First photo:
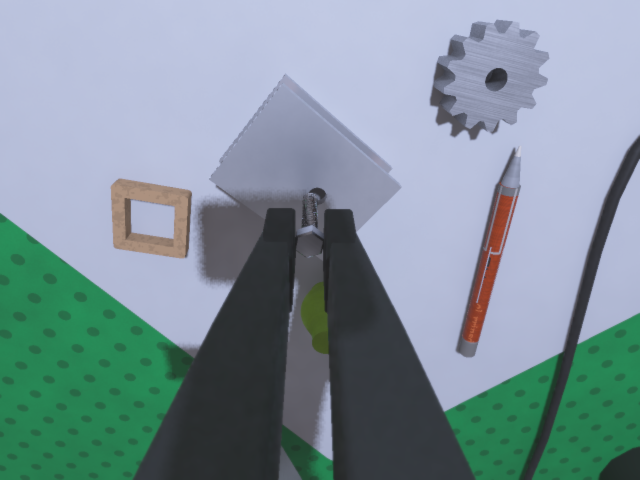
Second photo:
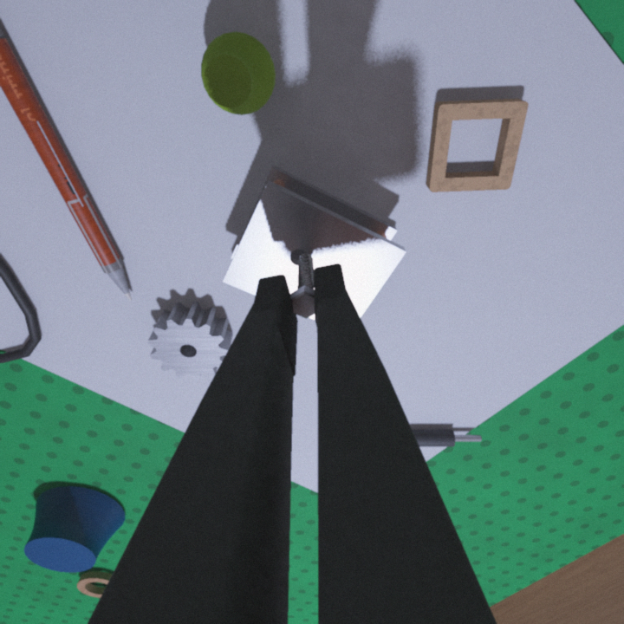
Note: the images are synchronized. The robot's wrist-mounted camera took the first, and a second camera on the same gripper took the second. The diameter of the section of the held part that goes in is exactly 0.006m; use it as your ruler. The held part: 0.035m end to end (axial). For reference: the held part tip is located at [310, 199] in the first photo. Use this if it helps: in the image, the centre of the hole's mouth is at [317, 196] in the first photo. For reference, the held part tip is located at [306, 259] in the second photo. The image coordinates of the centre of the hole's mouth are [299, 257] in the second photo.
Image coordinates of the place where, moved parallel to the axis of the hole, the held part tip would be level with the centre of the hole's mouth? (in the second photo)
[306, 256]
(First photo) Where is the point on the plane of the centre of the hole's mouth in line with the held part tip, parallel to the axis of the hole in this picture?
[310, 196]
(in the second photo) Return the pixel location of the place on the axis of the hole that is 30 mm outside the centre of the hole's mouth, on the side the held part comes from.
[296, 296]
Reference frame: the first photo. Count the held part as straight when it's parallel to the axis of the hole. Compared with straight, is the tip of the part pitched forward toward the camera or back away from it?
The tip is pitched forward toward the camera.
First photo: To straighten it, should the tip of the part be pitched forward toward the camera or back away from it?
The tip should be pitched back away from the camera.
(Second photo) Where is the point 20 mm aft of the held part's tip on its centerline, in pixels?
[305, 284]
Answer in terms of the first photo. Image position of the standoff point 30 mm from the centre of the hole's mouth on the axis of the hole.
[318, 231]
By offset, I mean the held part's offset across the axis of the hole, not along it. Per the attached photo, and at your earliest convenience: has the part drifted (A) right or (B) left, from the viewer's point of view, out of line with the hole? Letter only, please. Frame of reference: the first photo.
B
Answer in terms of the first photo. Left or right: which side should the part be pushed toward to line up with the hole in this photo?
right
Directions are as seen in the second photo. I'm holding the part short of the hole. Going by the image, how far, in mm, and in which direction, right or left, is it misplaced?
2.8 mm, right
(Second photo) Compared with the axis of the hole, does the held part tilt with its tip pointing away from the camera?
yes
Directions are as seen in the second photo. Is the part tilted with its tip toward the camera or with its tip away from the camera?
It's tilted 2° with its tip away from the camera.
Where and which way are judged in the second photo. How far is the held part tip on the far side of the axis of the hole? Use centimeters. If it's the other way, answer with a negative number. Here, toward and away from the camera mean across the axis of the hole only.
-0.06
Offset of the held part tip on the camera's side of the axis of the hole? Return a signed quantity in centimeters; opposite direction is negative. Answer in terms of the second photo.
+0.06
